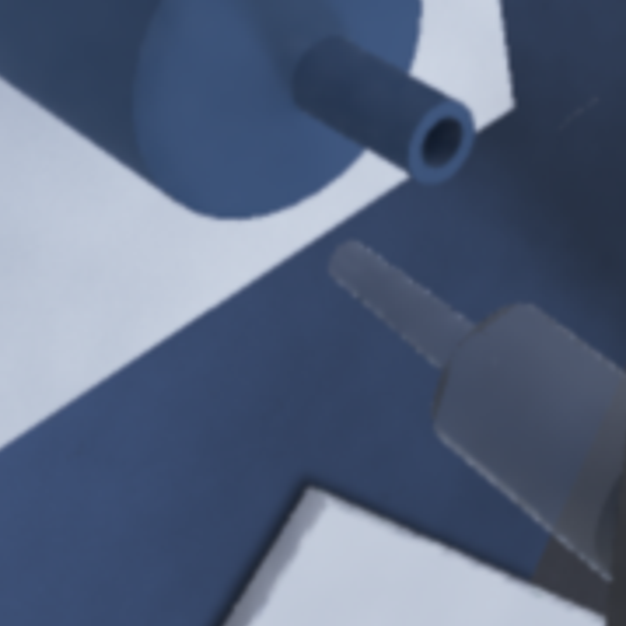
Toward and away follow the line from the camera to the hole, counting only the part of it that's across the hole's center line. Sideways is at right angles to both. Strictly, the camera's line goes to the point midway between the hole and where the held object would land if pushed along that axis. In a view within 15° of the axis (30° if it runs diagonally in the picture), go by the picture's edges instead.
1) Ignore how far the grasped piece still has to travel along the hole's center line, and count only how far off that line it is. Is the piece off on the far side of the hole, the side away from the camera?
No
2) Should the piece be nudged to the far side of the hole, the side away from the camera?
Yes
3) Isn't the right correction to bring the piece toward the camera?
No
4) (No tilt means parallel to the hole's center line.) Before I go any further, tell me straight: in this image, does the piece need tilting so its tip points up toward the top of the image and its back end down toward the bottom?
No
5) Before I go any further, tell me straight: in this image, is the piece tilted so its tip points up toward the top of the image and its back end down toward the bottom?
Yes
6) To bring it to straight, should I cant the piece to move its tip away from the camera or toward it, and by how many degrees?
Tip away from the camera, 3°
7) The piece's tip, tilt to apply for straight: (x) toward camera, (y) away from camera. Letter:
y
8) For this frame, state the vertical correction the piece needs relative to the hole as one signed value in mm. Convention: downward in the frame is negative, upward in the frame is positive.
+15 mm
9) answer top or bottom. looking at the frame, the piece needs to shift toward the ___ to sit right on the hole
top
